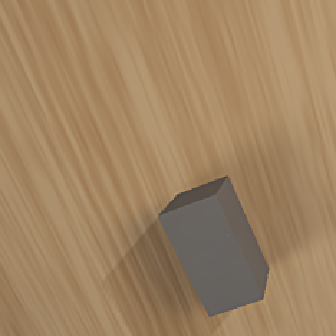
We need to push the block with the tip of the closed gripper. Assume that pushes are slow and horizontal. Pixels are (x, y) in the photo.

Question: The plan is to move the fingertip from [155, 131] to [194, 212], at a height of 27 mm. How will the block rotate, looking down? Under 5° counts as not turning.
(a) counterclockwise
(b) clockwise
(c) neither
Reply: c
